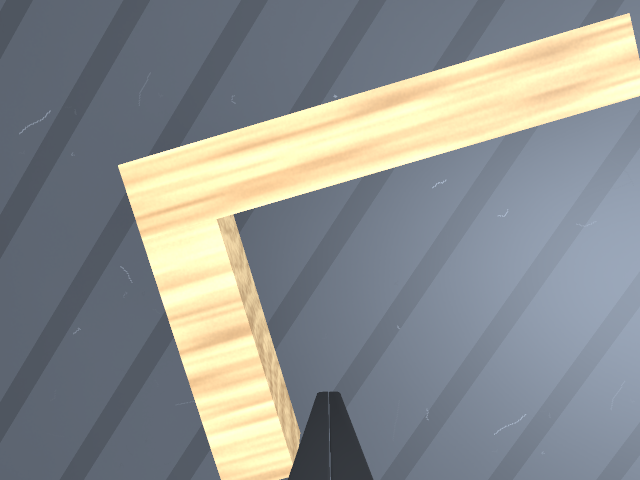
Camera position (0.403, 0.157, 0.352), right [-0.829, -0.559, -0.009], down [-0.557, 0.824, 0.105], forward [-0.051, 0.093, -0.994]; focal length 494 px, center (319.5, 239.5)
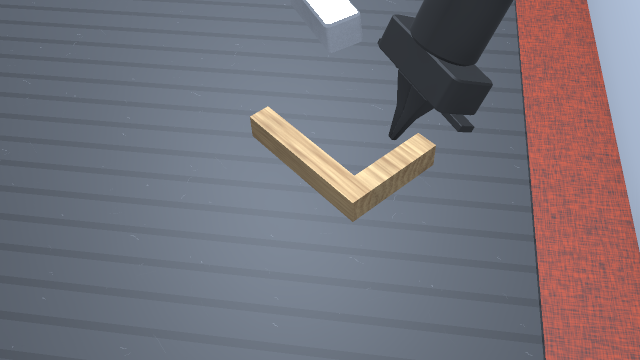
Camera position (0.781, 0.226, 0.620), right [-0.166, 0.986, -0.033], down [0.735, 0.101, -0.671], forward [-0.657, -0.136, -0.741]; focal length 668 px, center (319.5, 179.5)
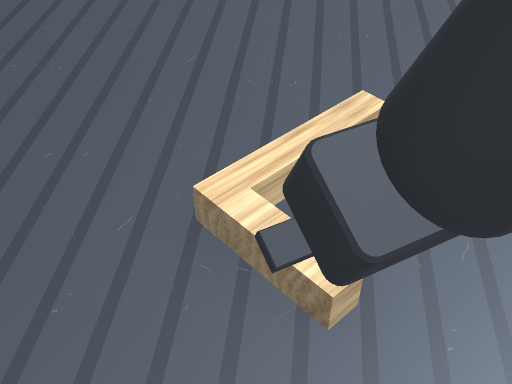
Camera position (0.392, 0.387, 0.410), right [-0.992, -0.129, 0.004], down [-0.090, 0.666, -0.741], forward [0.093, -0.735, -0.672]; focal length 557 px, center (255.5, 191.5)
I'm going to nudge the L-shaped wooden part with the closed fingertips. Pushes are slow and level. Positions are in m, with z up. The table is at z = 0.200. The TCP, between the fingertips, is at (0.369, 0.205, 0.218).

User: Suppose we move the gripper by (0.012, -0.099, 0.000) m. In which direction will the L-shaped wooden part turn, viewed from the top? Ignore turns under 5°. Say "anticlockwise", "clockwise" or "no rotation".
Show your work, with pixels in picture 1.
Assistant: The push goes from (328, 396) to (503, 71).
In picture 1, it goes mostly up.
The center of mass is at (321, 212).
The push's line passes right of the center of mass.
Pushing up, right of the center of mass, turns it counterclockwise.
Answer: anticlockwise
